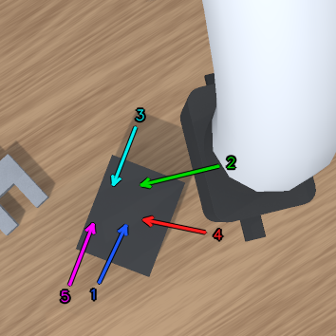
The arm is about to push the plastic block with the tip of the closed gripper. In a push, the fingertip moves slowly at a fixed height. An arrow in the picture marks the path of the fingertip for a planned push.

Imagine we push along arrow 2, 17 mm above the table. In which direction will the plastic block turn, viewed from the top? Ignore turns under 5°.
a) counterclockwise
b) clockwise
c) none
a
